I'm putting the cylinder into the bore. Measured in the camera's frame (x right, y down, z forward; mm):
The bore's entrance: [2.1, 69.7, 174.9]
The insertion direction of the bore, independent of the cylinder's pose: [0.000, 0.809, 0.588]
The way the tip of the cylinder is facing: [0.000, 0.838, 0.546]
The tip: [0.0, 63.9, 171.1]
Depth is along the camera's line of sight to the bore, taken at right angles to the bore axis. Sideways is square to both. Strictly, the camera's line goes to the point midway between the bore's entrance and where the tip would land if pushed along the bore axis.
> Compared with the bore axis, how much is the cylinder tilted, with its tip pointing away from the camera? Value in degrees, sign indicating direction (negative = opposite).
-3

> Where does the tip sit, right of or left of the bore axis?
left

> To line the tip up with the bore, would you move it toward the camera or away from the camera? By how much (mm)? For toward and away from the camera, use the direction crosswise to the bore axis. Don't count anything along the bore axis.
0.3 mm toward
